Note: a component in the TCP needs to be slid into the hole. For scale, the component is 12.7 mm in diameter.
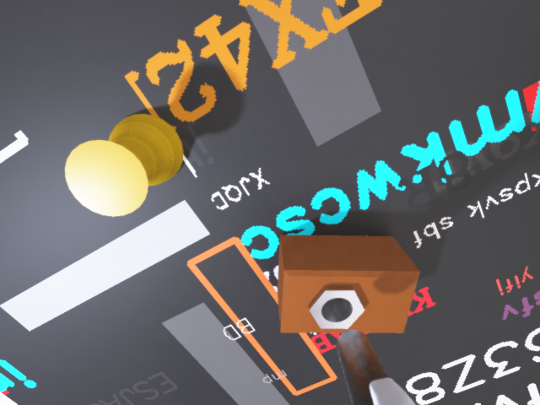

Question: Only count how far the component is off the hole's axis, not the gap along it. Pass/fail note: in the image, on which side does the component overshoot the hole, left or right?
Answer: Right
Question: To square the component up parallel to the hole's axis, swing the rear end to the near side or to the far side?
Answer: far side
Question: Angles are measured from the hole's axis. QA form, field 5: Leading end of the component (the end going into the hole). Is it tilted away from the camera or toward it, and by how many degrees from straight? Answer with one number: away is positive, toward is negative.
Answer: 26°
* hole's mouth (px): (337, 310)
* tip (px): (353, 346)
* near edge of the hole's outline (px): (333, 298)
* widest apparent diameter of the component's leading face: 34 px
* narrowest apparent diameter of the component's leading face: 32 px
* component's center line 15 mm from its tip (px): (360, 364)
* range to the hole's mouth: 15.1 cm
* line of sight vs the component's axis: 24 deg
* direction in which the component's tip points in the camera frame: [0.09, 0.04, 1.00]
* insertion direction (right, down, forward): [-0.03, -0.39, 0.92]
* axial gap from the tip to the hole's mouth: 20.2 mm
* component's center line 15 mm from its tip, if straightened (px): (364, 382)
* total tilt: 26 deg
